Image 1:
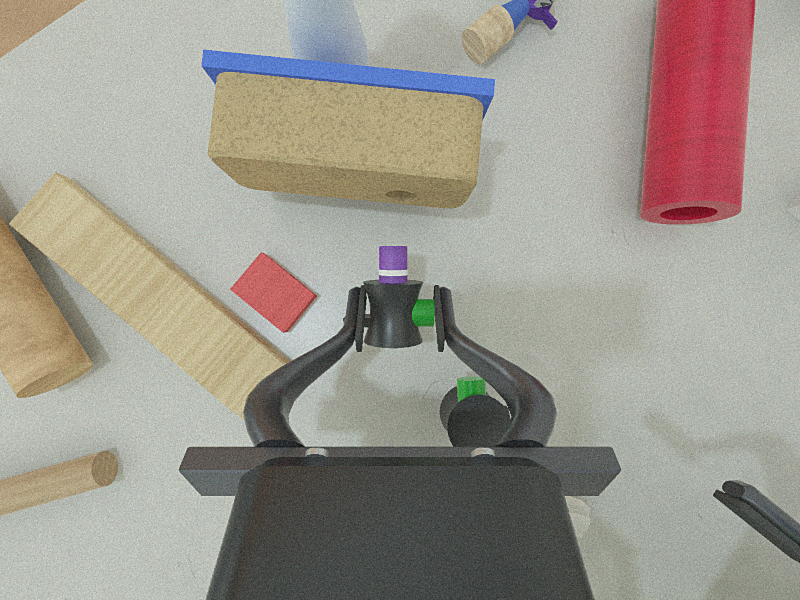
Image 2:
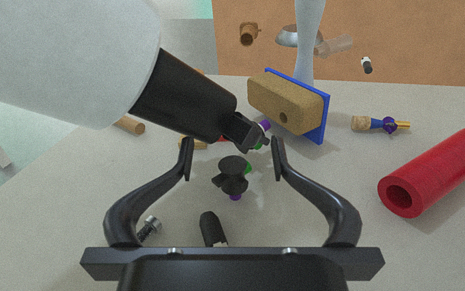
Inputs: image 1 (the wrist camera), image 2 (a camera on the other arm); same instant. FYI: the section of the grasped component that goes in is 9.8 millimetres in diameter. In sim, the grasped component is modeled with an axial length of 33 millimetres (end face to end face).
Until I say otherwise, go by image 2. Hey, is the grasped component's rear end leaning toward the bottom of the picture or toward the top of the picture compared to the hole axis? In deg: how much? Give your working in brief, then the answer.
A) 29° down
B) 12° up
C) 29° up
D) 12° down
Tip at (267, 123)
10 mm back along its center line: (258, 129)
If it were straight, that would be at (258, 127)
The difference has a component of 2.3 px toward the bottom of the picture
At about 1.14 px/mm, that's 2.3 / 1.14 = 2.0 mm
Its rear end leans asin(2.0 / 10) = 12° that way, so its tip points toward the top of the picture
=> D
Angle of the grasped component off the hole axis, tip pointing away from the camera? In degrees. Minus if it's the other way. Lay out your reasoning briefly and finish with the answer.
If it were straight, the grasped component would be seen about 59° from end-on
It's seen about 62° from end-on
Its rear end leans 62 - 59 = 3° further from the camera, so its tip points nearer to the camera
=> -3
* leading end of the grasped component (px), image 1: (393, 246)
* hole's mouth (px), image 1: (401, 196)
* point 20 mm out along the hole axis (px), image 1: (396, 253)
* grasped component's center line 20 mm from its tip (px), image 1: (393, 304)
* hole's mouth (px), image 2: (283, 118)
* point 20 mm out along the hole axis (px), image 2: (265, 125)
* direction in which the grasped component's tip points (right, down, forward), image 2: [0.77, -0.55, 0.33]
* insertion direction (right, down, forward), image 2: [0.85, -0.36, 0.39]
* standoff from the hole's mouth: 17.5 mm
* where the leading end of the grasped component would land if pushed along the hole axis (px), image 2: (282, 117)
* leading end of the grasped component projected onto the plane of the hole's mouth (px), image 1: (398, 195)
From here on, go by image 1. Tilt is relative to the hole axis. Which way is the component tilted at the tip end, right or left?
Left
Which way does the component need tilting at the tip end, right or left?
Right
